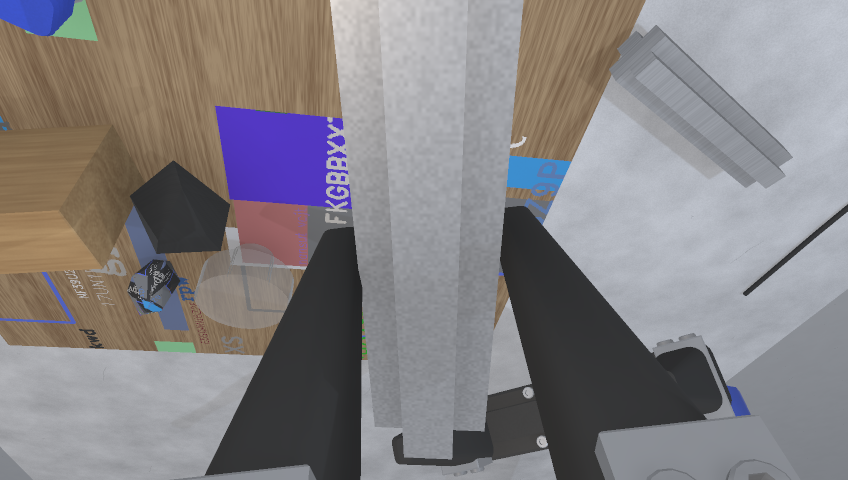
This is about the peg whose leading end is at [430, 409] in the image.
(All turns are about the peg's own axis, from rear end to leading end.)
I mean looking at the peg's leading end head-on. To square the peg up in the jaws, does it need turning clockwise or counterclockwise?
Clockwise
